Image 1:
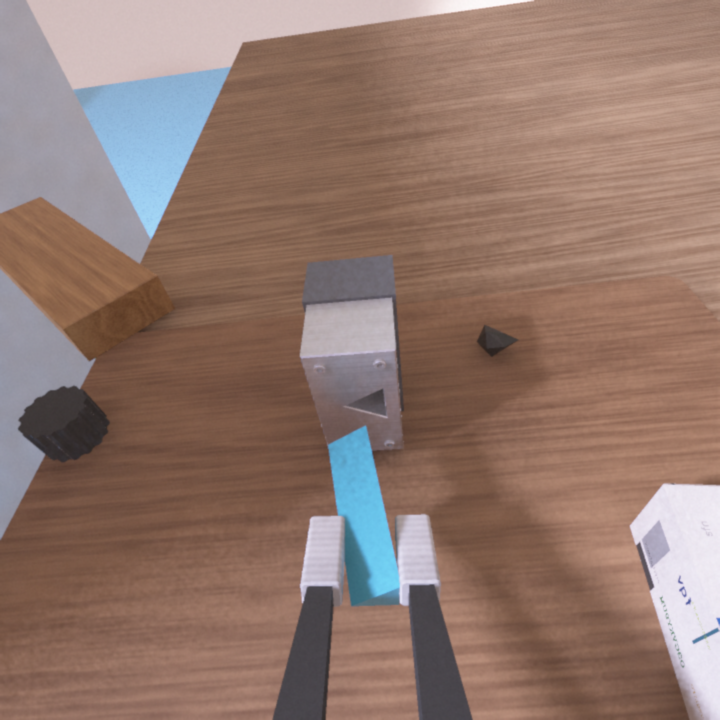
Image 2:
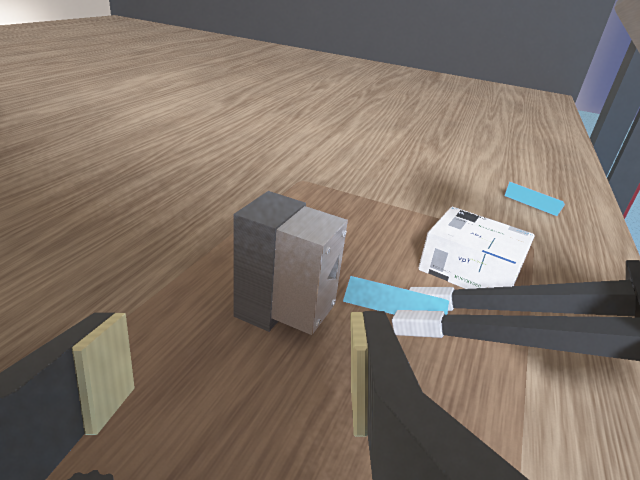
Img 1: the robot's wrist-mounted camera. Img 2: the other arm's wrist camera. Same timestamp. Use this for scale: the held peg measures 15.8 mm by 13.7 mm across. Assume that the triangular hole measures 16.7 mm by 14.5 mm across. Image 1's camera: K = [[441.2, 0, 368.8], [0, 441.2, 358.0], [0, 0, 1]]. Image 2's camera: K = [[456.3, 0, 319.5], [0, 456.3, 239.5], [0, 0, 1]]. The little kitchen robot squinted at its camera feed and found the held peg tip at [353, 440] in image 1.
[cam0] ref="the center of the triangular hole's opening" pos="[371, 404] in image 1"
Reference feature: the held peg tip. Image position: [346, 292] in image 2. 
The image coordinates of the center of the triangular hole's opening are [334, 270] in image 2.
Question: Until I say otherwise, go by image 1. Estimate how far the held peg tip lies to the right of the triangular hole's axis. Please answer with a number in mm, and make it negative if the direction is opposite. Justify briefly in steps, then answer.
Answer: Leading end at [353, 440], triangular hole at [371, 404]
Gap along the axis ≈ 11.2 mm
Pushed straight in, it lands at [354, 414]
Its miss has a component of 17.6 px left
Scale that way ≈ 2.72 px/mm
Offset = 17.6 / 2.72 = 6.5 mm
Final answer: -6.5
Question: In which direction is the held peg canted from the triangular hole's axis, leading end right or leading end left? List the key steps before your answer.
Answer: Leading end at [353, 440]
50 mm back along its center line: [382, 590]
If it were straight, that would be at [351, 594]
The difference has a component of 30.8 px right
At about 3.61 px/mm, that's 30.8 / 3.61 = 8.5 mm
Its back end leans asin(8.5 / 50) = 10° that way, so its leading end points left
Final answer: left
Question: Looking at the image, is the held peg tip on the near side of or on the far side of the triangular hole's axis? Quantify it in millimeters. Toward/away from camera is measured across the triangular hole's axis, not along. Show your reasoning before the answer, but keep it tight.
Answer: Image 1: leading end at [353, 440], triangular hole at [371, 404]
Image 2: leading end at [346, 292], triangular hole at [334, 270]
Let g be the gap along the axis, d the offset away from image 1's camera, and s the offset to the right in image 1
s ≈ -6.5 mm
In image 1 it looks 12.6 mm out along the axis: 0.79 g + 0.61 d + 0.02 s = 12.6
In image 2 it looks 8.6 mm across the axis (down is positive): 0.86 d - 0.51 s = 8.6
Solving: g = 11.4 mm, d = 6.1 mm
Final answer: far side, 6.1 mm
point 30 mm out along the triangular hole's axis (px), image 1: [373, 480]
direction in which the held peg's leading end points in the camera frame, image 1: [-0.18, -0.70, 0.69]
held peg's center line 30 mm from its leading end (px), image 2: [402, 306]
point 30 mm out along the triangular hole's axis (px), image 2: [385, 289]
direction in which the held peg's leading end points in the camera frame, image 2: [-0.96, -0.22, 0.19]
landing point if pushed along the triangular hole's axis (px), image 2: [327, 285]
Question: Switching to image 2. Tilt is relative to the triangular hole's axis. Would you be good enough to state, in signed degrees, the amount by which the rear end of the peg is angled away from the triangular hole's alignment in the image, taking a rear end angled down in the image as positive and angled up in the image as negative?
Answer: -6°
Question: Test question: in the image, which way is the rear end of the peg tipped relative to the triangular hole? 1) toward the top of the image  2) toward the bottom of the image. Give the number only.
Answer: 1
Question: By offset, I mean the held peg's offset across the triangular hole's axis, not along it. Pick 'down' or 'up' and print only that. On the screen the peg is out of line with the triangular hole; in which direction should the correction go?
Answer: up
